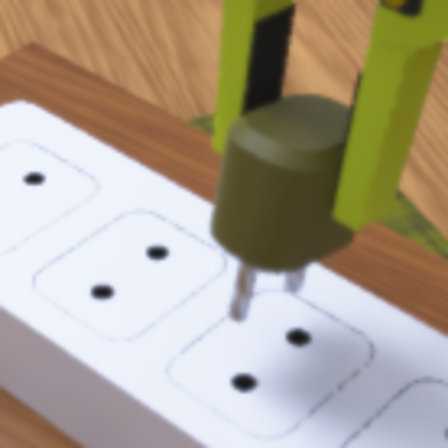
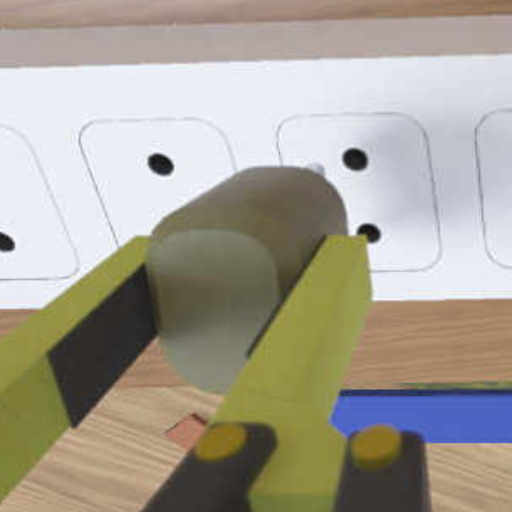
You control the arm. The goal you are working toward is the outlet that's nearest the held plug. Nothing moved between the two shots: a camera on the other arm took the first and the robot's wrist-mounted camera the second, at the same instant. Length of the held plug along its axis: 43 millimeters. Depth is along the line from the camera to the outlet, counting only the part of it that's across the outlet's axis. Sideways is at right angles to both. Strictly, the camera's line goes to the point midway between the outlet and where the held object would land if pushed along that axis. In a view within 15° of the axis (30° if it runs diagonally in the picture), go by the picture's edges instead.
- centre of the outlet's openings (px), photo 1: (271, 359)
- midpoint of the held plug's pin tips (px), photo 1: (265, 303)
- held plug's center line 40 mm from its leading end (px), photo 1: (306, 134)
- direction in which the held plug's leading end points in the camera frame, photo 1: [-0.13, 0.77, 0.63]
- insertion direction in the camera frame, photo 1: [0.00, 0.67, 0.74]
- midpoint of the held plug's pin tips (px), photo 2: (320, 215)
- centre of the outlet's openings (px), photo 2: (362, 197)
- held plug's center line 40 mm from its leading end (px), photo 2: (229, 304)
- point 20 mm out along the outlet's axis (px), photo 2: (336, 248)
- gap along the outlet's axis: 12 mm
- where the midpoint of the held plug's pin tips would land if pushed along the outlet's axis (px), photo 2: (336, 187)
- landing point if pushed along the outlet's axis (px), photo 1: (261, 341)
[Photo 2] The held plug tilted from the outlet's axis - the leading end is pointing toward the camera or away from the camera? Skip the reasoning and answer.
away
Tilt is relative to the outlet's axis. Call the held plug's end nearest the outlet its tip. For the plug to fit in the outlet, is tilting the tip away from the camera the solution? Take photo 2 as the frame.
No
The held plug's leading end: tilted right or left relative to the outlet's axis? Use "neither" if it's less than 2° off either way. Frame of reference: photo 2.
right
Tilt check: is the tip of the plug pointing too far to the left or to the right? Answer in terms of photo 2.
right
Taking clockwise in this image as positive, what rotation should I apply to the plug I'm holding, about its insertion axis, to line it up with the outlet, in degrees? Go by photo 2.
-2°
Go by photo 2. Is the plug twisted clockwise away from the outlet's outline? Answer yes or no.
Yes
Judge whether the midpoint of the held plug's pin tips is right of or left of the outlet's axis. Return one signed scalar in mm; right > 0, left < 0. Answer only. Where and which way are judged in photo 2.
-6
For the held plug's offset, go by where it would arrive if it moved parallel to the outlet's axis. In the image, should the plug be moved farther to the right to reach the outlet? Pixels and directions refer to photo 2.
Yes
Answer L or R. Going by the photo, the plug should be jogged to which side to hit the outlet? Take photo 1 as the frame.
R
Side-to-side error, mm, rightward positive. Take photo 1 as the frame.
-3 mm
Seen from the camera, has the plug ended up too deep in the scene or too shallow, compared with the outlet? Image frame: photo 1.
Too deep
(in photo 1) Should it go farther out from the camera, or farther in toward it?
Farther in toward the camera, 5 mm.
